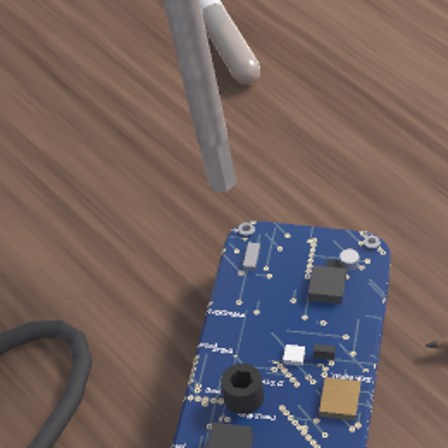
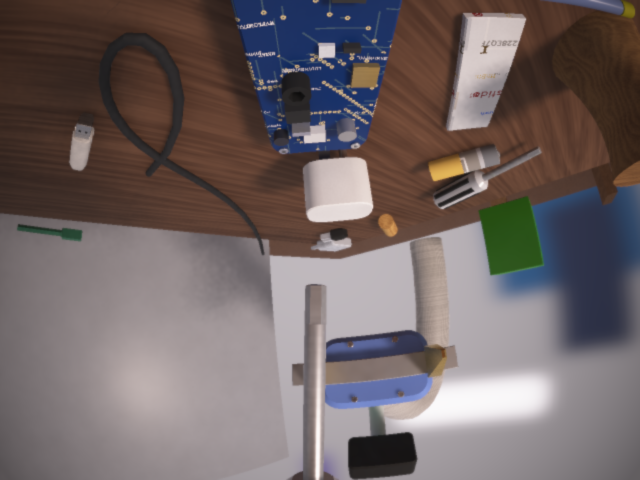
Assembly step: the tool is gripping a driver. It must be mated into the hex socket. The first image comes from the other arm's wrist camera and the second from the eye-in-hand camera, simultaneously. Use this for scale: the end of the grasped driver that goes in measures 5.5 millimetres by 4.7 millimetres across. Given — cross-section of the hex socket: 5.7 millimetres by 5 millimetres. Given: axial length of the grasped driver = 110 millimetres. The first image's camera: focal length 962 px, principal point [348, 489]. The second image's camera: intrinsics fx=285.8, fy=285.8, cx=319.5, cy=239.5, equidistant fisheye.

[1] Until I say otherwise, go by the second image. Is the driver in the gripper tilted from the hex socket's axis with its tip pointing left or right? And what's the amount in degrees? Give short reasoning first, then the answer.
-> Tip at [316, 285]
50 mm back along its center line: [313, 466]
If it were straight, that would be at [332, 461]
The difference has a component of 19.1 px left
At about 3.75 px/mm, that's 19.1 / 3.75 = 5.1 mm
Its rear end leans asin(5.1 / 50) = 6° that way, so its tip points right
Answer: Right, 6°
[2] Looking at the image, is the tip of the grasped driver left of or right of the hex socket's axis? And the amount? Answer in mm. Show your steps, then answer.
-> Tip at [316, 285], hex socket at [296, 96]
Gap along the axis ≈ 60.3 mm
Pushed straight in, it lands at [301, 96]
Its miss has a component of 4.5 px right
Scale that way ≈ 3.05 px/mm
Offset = 4.5 / 3.05 = 1.5 mm
Answer: Right, 1.5 mm
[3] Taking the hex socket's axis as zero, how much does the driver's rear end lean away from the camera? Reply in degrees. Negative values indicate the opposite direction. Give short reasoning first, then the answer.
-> If it were straight, the driver would be seen about 86° from end-on
It's seen about 83° from end-on
Its rear end leans 86 - 83 = 3° towards the camera, so its tip points away from the camera
Answer: -3
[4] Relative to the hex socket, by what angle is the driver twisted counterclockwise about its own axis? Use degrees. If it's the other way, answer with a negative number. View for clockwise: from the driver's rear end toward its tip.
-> -1
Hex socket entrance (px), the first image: [241, 379]
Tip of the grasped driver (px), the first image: [222, 184]
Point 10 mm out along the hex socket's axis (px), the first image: [237, 353]
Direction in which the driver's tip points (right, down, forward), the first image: [0.08, 0.56, 0.83]
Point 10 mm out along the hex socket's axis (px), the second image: [298, 120]
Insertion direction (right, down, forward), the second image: [-0.09, -0.97, 0.22]
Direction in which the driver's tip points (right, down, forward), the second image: [0.02, -0.96, 0.28]
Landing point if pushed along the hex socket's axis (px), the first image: [247, 380]
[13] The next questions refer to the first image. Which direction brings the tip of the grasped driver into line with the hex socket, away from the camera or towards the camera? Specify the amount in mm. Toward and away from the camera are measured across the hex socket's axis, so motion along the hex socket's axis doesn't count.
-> Away, 0.6 mm
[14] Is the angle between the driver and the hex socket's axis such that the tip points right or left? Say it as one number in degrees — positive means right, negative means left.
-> +5
